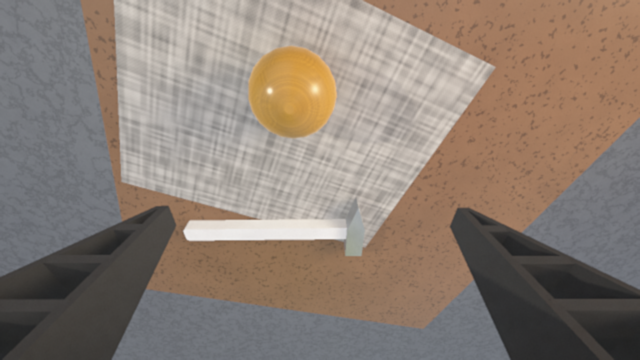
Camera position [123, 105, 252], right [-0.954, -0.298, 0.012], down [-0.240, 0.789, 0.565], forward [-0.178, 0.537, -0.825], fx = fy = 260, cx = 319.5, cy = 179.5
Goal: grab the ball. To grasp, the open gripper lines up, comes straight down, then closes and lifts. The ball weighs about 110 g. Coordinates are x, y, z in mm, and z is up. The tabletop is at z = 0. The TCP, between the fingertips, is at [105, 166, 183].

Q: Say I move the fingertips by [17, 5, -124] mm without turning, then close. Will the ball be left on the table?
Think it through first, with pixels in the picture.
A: Open fingertips: [224, 102] and [358, 104]
Their height above the table: 59 mm
Way in: clear.
The fingers overlap it by 12 mm from their tips.
They meet a corner or a slope.
That's too steep for friction to hold.
Answer: Yes.

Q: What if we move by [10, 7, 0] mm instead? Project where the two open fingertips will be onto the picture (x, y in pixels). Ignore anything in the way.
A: [144, 223] and [419, 225]

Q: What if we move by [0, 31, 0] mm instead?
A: [173, 268] and [411, 269]
